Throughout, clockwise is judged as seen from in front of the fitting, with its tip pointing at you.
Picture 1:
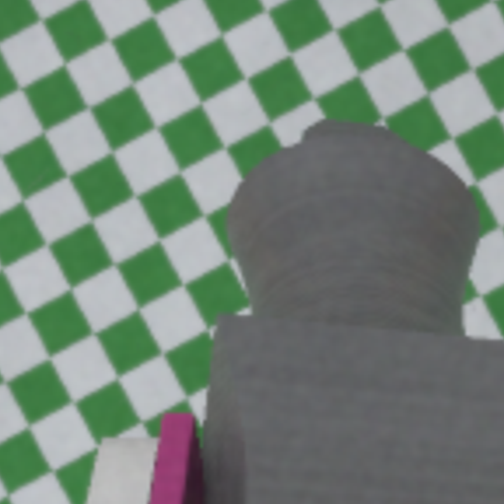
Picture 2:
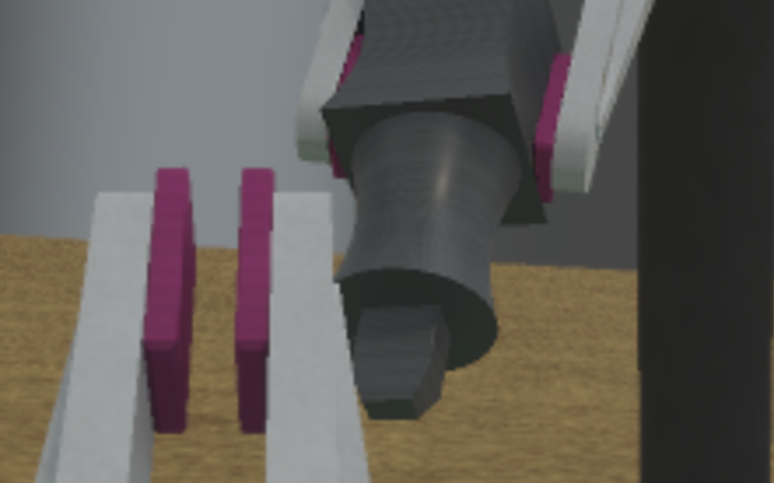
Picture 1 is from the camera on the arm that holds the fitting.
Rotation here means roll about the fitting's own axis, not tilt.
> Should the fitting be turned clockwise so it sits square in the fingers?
Yes
